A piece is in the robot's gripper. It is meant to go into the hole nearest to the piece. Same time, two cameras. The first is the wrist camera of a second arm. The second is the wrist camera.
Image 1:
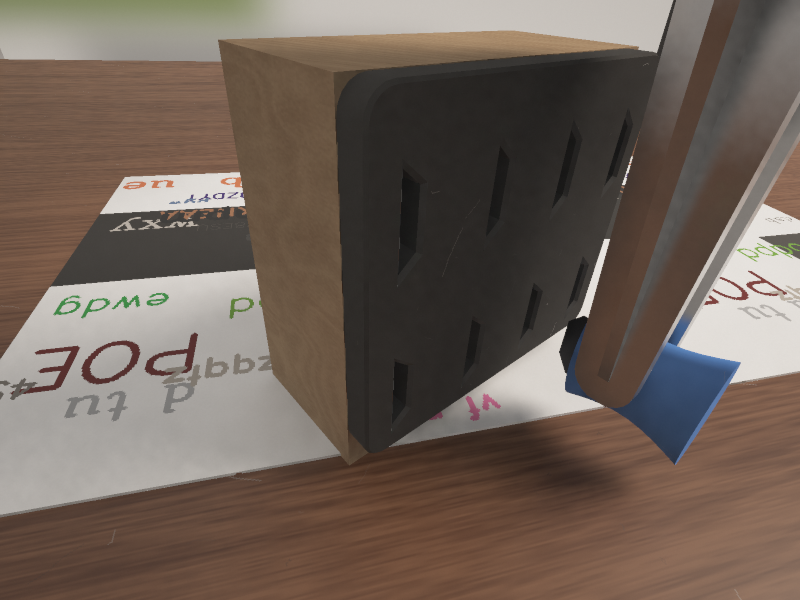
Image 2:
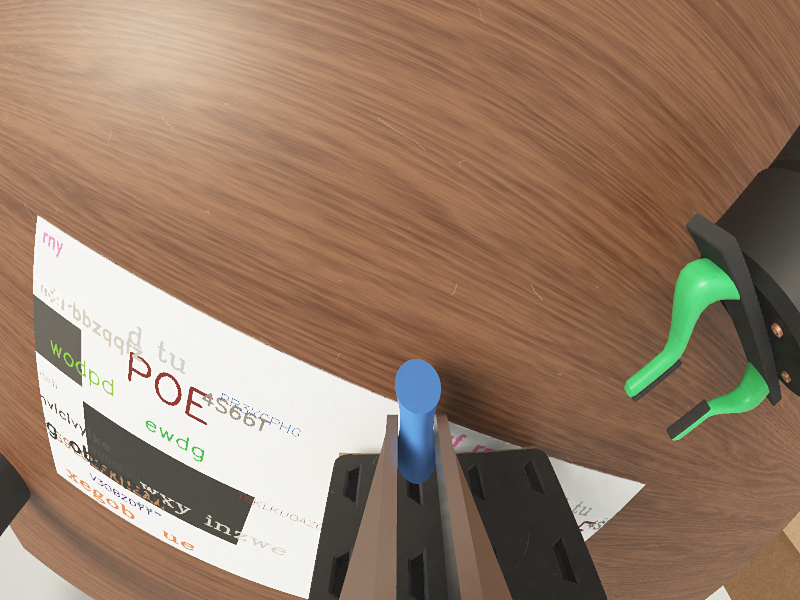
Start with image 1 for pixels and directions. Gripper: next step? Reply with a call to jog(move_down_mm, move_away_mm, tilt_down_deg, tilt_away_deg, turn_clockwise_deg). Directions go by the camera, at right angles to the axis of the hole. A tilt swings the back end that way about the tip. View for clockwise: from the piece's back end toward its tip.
jog(-0.1, 0.0, 0, 0, 0)
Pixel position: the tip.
(565, 335)
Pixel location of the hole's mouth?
(531, 314)
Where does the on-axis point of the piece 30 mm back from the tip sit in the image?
(669, 396)
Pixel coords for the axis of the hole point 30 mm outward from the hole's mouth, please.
(623, 368)
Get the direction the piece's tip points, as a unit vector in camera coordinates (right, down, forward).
[-0.65, -0.46, 0.61]
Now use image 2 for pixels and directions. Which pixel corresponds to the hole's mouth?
(414, 483)
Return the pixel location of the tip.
(415, 463)
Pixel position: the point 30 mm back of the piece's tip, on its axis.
(417, 403)
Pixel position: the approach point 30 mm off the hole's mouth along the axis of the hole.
(416, 429)
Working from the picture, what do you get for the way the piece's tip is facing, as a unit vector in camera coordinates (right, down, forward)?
[0.00, 0.94, 0.34]
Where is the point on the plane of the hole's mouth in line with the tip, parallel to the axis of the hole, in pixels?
(414, 483)
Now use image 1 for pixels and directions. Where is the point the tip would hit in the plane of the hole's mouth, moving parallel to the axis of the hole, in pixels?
(531, 315)
